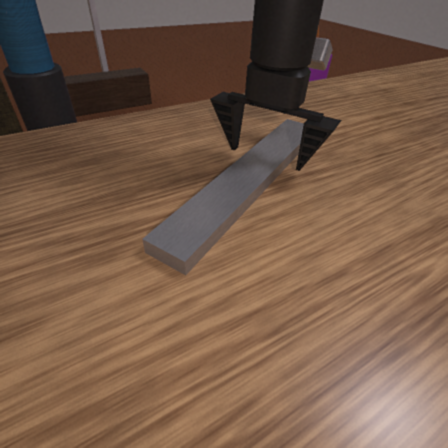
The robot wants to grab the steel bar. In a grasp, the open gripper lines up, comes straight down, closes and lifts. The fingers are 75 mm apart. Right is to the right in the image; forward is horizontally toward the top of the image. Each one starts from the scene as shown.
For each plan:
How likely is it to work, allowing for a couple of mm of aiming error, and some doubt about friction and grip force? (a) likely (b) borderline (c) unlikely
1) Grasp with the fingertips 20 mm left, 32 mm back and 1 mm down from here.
a
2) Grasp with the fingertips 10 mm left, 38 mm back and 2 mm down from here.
a
